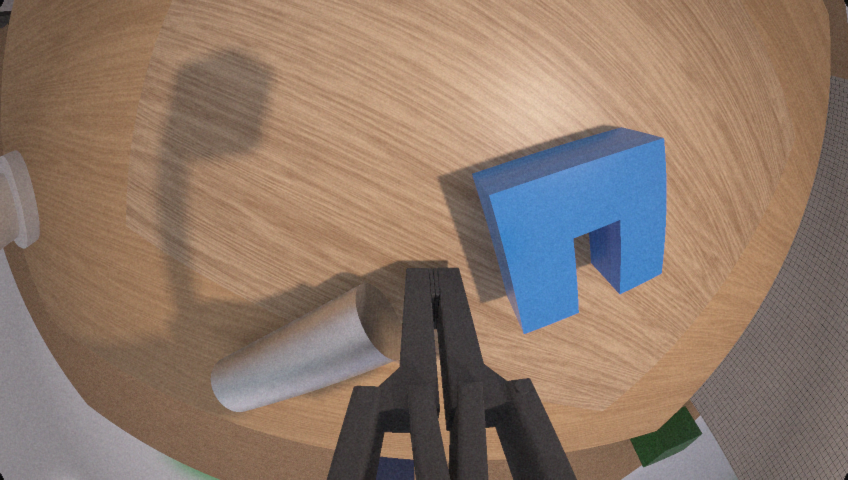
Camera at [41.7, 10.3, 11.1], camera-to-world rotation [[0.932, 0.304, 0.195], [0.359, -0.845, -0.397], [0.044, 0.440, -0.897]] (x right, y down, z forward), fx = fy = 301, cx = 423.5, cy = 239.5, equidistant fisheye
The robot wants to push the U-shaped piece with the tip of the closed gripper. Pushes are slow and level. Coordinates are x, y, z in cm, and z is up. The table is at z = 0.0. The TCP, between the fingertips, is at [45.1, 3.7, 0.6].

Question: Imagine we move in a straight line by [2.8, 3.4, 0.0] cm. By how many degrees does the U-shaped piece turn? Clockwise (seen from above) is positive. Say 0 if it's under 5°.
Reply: 0
